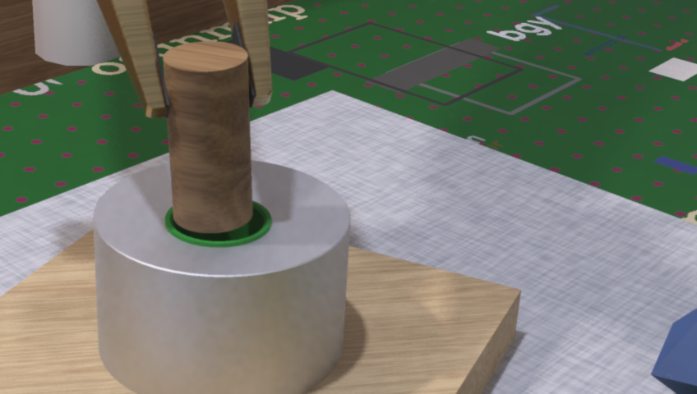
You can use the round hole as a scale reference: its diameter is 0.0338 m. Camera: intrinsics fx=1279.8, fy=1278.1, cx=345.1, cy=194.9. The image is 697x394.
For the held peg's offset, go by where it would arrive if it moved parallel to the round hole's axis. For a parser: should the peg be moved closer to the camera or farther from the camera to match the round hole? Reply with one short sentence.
It should be moved farther from the camera.
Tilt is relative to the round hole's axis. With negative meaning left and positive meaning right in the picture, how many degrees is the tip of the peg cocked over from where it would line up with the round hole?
3°
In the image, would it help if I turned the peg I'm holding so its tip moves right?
No
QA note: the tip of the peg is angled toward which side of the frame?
Right
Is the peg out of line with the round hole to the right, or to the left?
left
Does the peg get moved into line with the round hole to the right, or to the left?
right
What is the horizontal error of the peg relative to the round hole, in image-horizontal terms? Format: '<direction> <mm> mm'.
left 1.9 mm
